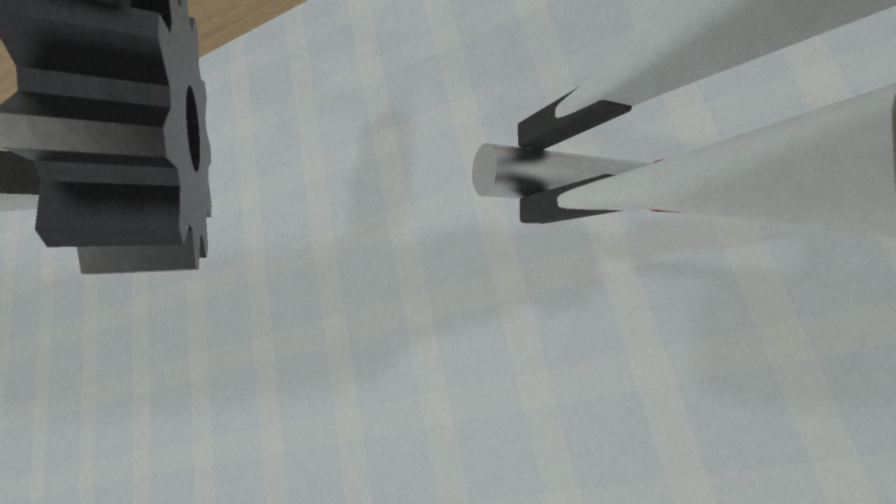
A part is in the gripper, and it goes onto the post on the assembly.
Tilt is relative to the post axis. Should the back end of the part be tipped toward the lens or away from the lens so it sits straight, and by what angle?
Away from the lens, 3°

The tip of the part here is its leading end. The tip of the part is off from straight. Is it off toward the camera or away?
away

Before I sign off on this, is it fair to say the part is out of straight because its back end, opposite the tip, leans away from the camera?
No

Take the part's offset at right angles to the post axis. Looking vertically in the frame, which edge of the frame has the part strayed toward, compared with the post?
The top edge

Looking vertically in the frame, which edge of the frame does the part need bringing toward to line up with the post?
The bottom edge

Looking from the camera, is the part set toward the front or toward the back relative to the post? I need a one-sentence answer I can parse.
It is set toward the front.
